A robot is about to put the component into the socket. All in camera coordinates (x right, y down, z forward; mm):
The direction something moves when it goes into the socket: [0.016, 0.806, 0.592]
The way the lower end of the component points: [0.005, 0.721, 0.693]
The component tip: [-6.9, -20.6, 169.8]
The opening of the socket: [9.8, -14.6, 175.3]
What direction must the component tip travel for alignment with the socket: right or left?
Right
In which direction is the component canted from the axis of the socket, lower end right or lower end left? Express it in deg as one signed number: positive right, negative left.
-1
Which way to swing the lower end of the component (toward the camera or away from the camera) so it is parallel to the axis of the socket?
Toward
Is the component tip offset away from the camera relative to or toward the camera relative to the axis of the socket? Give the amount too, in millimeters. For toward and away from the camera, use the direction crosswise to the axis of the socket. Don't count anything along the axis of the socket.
Toward, 0.9 mm
